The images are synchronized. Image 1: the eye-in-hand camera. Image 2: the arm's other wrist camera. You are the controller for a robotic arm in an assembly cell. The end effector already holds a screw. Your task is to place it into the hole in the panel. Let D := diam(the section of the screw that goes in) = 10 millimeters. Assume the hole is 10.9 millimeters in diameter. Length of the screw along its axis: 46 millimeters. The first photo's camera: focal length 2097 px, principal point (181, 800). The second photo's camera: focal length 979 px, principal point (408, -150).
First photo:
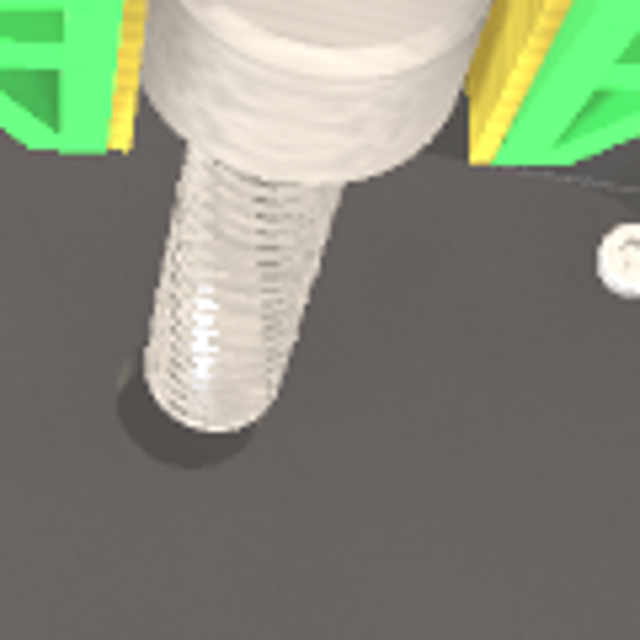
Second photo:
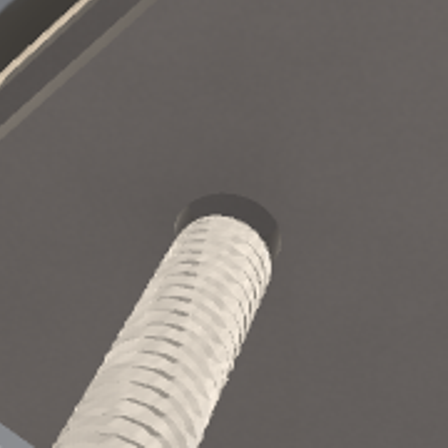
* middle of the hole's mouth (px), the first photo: (189, 398)
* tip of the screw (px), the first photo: (211, 374)
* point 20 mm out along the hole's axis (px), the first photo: (216, 286)
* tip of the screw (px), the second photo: (223, 258)
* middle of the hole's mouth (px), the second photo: (227, 237)
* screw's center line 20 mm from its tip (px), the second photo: (142, 418)
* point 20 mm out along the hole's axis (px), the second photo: (179, 411)
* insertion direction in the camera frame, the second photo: [0.02, -0.34, 0.94]
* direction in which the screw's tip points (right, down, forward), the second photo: [0.13, -0.22, 0.97]
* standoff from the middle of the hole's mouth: 4 mm
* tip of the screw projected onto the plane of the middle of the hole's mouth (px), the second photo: (231, 228)
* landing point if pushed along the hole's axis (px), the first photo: (206, 394)

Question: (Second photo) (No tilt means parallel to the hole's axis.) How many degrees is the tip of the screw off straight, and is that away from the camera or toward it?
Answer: 5°, away from the camera

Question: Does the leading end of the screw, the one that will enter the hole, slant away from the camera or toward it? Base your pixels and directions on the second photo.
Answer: away

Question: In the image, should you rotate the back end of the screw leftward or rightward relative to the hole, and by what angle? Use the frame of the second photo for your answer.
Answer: Rightward, 8°

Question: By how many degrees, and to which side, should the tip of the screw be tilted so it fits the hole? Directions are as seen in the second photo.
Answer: 8° to the left

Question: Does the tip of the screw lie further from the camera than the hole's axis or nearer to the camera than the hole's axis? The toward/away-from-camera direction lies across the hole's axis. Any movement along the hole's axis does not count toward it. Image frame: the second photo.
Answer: nearer

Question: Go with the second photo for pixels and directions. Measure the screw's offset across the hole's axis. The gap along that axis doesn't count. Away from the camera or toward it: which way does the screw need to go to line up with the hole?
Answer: away
